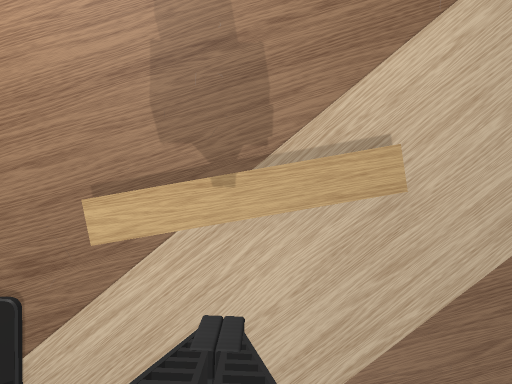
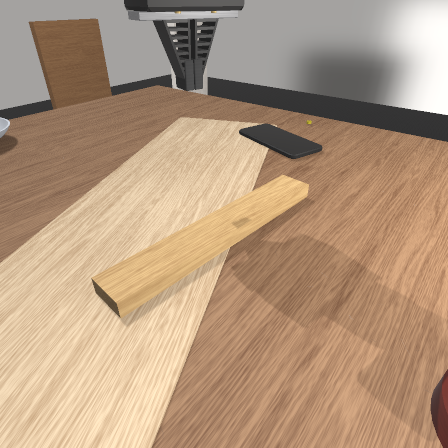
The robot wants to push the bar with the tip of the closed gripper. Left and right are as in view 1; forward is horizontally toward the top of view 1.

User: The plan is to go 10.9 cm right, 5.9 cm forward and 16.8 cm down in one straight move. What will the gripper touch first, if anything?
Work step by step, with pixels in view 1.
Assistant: Path of the gripper's tip: (223, 338) to (353, 188)
Height above the table: 14.3 cm to -2.5 cm
After 15.6 cm, a finger hits the bar at (347, 202).
Answer: The bar
